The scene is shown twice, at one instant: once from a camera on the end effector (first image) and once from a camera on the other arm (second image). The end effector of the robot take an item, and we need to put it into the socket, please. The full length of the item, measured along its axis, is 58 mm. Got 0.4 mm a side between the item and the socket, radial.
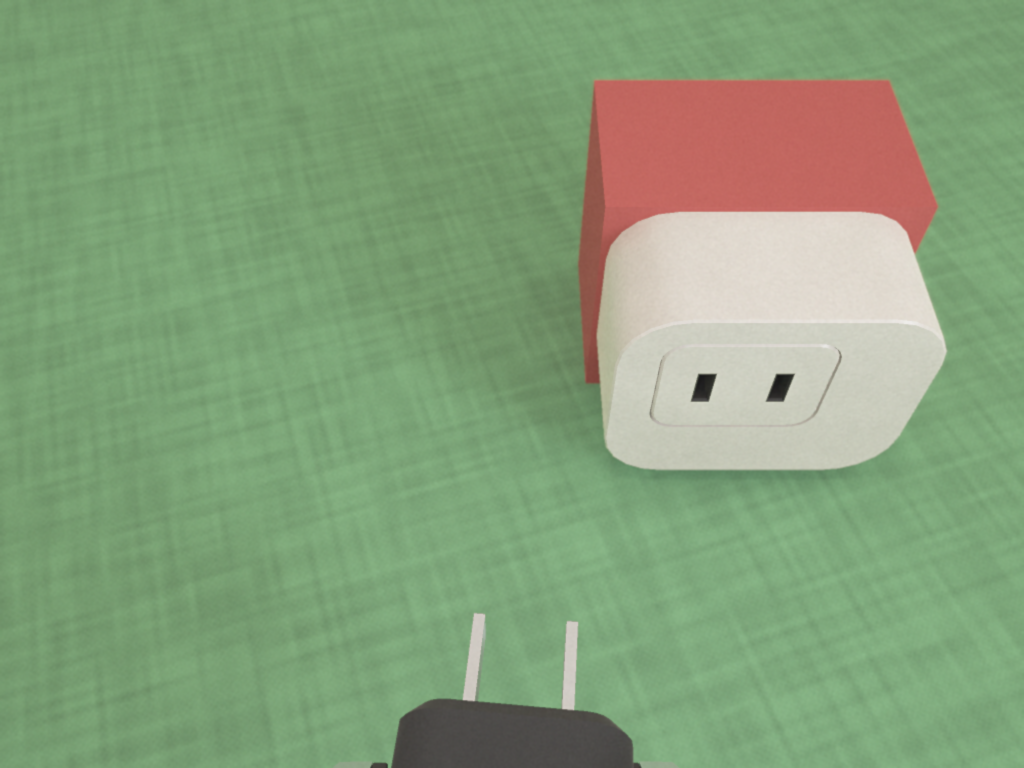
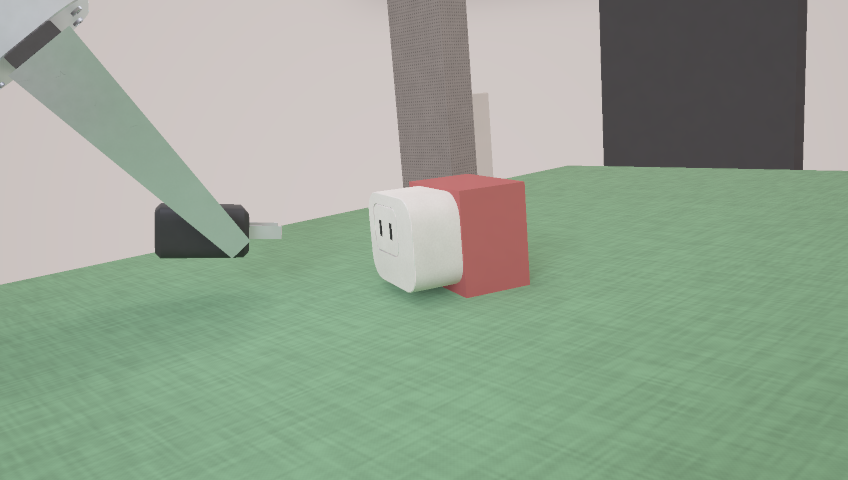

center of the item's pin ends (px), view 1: (525, 627)
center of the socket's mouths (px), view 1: (741, 387)
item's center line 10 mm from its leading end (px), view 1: (519, 694)
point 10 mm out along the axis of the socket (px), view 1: (751, 438)
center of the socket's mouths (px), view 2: (385, 229)
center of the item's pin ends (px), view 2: (279, 230)
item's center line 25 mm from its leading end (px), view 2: (227, 230)
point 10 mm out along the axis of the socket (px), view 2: (365, 233)
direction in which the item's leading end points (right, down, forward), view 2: [0.94, 0.00, 0.34]
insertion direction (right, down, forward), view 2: [0.90, -0.16, 0.40]
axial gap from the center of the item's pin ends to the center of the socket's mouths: 42 mm
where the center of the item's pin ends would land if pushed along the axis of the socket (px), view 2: (359, 218)
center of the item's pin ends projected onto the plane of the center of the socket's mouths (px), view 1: (522, 384)
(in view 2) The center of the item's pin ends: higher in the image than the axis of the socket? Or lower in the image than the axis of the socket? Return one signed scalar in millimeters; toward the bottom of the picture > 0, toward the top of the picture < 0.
-8
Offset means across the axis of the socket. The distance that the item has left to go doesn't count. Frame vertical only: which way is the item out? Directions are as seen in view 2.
Toward the top
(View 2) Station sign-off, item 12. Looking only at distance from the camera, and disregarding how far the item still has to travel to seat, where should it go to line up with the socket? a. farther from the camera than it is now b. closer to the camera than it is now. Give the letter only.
b
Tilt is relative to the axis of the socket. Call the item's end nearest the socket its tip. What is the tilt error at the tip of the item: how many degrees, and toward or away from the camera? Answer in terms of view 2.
4° toward the camera
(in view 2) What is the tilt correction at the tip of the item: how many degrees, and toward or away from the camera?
4° away from the camera
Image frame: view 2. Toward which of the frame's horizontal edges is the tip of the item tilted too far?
Toward the bottom edge
